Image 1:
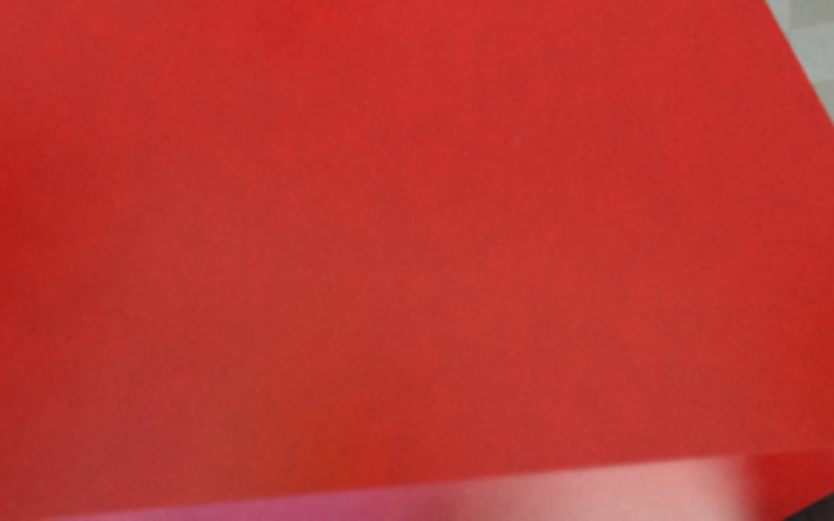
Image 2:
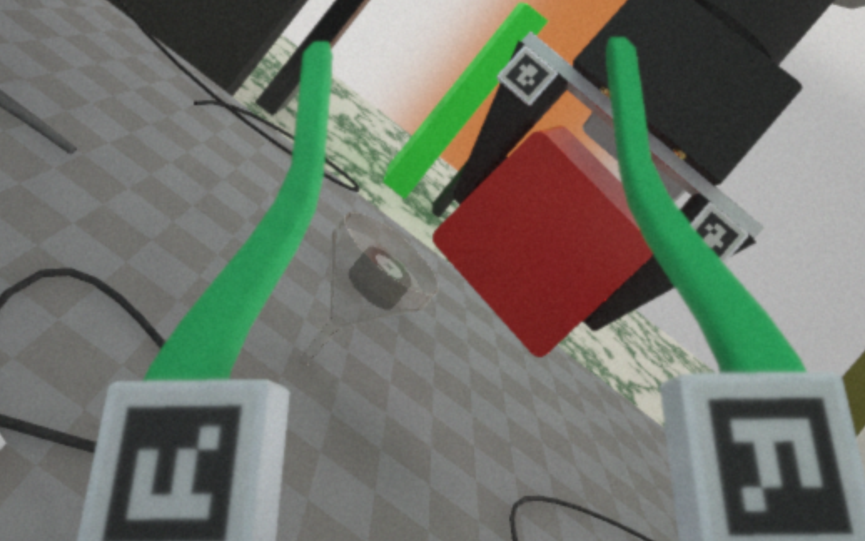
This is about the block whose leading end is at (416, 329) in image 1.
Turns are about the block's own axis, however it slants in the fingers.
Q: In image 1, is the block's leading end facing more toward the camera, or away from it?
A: Away
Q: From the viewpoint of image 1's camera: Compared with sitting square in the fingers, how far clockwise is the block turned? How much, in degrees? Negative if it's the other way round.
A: -4.5
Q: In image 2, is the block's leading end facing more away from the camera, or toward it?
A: Toward
